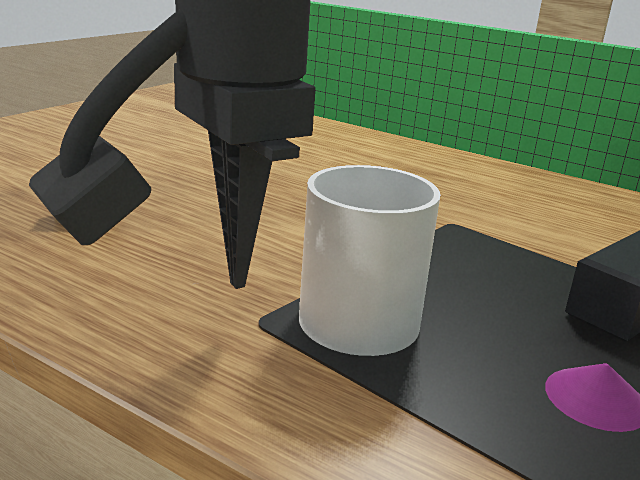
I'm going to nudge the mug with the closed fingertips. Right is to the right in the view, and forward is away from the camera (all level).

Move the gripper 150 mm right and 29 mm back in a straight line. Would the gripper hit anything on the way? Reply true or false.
true
